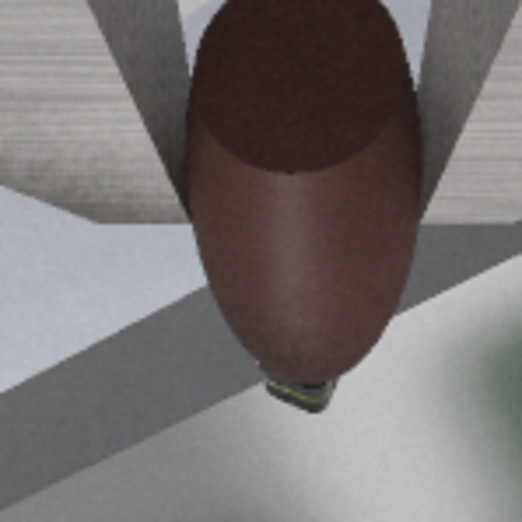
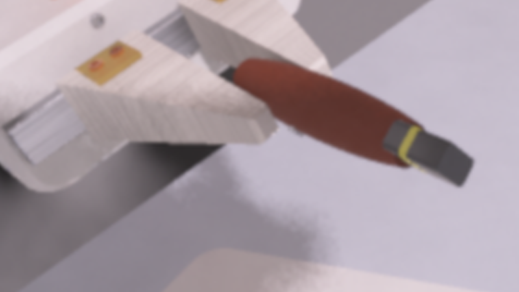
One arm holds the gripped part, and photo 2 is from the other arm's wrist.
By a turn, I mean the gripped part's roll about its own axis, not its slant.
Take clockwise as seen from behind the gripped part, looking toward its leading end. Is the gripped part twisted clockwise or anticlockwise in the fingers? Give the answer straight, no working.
Clockwise
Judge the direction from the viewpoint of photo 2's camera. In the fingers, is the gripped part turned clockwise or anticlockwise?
Anticlockwise
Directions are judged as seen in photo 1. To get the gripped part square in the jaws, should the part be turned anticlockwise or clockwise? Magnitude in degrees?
Anticlockwise, 24.3°
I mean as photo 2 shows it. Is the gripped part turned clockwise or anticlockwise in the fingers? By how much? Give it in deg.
Anticlockwise, 24.3°
